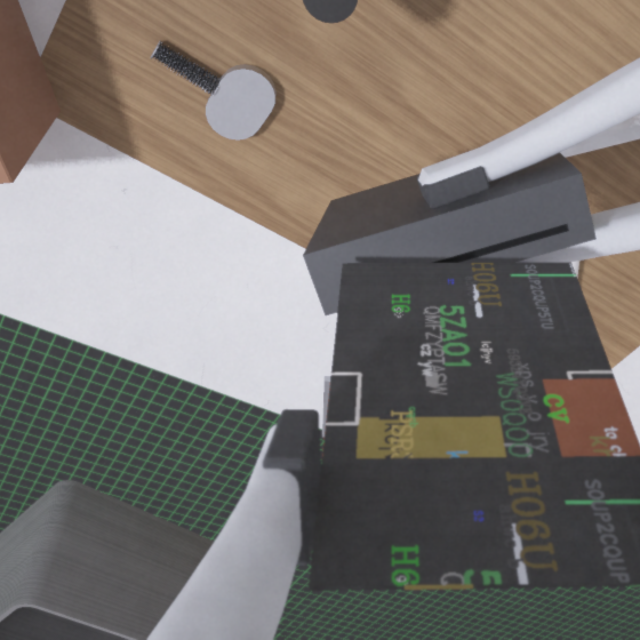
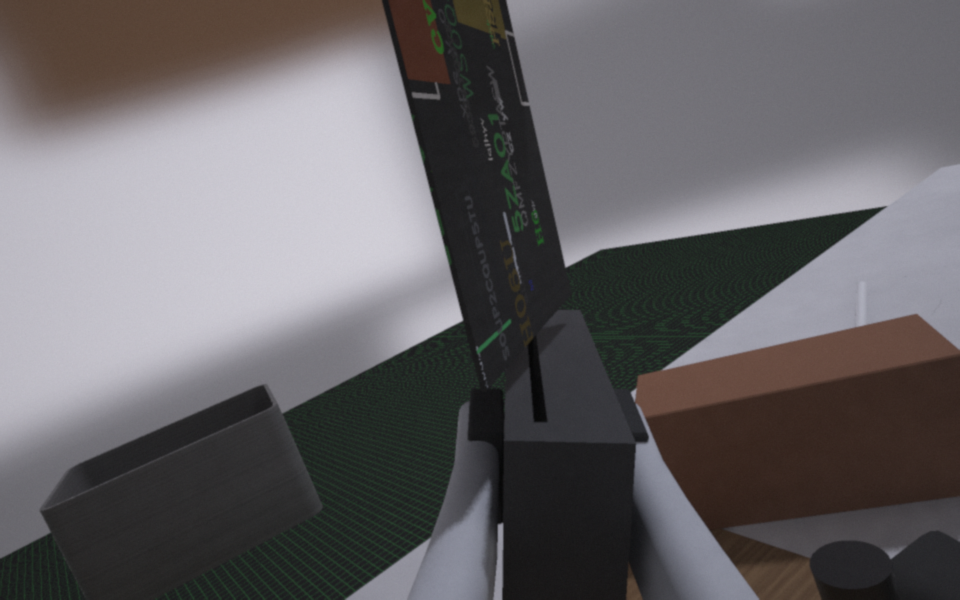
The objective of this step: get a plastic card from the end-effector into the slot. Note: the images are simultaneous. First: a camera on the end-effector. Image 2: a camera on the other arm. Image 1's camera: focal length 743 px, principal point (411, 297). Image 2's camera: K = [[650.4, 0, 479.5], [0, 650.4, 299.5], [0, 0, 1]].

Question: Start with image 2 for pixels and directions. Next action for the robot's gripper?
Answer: Swing the plastic card's tail end 14 degrees right, pivoting on its tip. Turn it 18 degrees counterclockwise, as seen from its tail end. Then guide it straight in.
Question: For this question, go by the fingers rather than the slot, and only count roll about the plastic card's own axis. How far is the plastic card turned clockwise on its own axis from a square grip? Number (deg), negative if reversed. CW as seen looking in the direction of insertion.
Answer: 0
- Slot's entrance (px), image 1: (456, 259)
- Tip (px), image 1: (457, 263)
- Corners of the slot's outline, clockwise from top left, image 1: (349, 286), (565, 224), (567, 231), (352, 293)
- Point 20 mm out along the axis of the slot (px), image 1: (460, 286)
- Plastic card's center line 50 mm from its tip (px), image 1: (477, 410)
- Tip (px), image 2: (536, 333)
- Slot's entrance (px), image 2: (533, 358)
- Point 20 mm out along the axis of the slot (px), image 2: (536, 245)
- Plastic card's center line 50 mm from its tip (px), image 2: (467, 39)
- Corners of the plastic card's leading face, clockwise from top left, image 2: (566, 297), (570, 296), (490, 387), (484, 388)
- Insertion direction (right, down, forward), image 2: [0.00, 0.97, 0.23]
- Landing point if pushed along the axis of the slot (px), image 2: (535, 358)
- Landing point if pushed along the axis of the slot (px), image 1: (456, 258)
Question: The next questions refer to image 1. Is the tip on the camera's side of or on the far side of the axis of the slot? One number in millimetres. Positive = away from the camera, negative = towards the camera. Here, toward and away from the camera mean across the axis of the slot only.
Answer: -0.3
